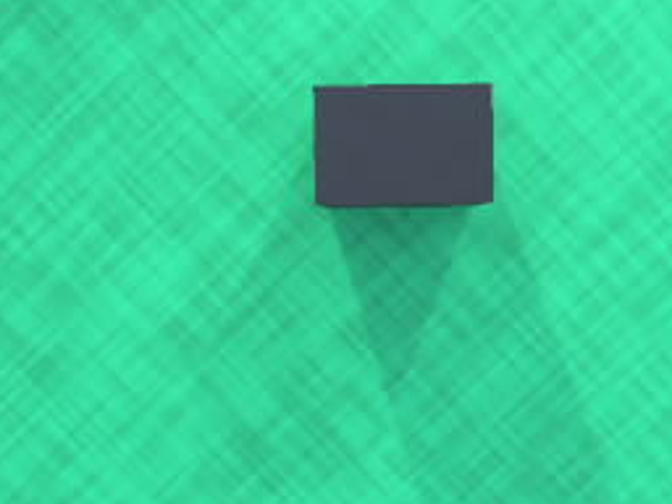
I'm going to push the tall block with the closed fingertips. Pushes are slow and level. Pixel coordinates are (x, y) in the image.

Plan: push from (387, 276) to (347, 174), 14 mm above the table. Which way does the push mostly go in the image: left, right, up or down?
up

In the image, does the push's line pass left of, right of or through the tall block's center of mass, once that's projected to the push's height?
Left of it

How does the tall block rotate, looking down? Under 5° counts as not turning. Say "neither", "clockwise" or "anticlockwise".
clockwise
